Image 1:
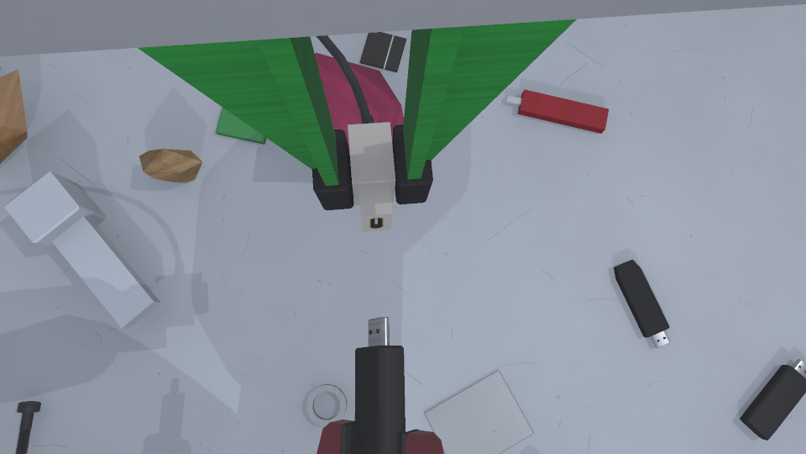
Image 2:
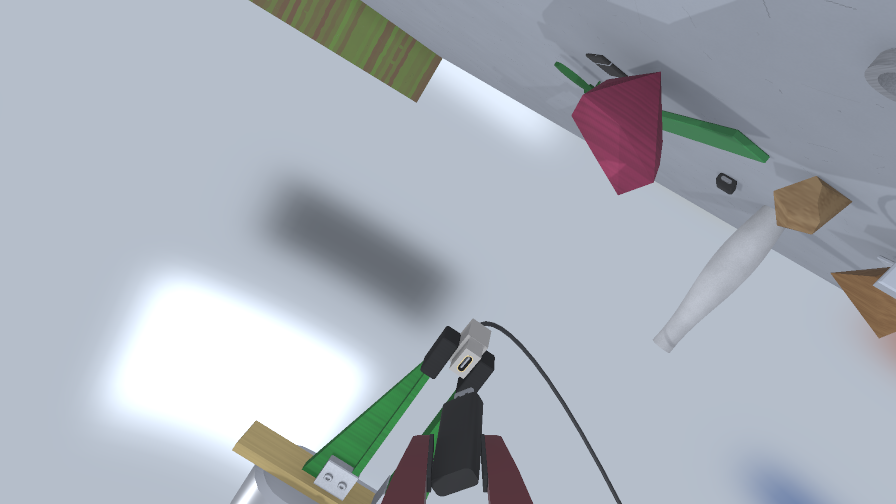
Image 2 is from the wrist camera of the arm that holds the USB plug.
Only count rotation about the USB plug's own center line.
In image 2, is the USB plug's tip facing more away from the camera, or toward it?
away
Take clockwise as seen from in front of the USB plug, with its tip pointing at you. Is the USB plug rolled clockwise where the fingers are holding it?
yes
